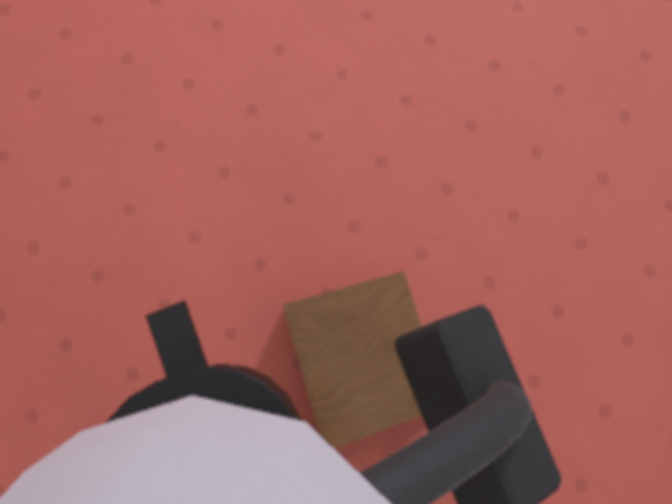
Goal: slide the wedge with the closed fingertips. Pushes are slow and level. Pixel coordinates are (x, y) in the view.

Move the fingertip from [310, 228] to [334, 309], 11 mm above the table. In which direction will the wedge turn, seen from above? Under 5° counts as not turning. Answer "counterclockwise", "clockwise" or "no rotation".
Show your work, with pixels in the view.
In the view, it goes mostly down.
The center of mass is at [349, 361].
The push's line passes through the center of mass.
Pushing down, through the center of mass, slides it with almost no turn.
Answer: no rotation
